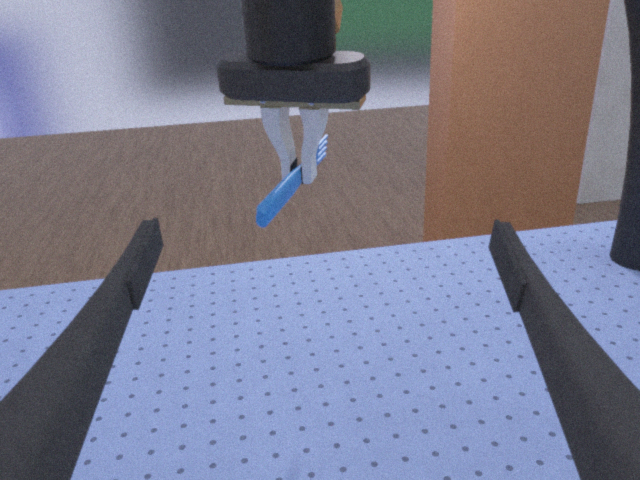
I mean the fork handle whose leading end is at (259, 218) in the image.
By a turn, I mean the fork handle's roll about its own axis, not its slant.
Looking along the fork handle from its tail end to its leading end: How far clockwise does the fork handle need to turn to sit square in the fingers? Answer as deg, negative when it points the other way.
7

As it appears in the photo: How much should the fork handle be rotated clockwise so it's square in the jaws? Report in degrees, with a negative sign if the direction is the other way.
-7

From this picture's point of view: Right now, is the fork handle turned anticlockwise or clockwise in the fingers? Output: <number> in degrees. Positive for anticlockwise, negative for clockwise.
-7
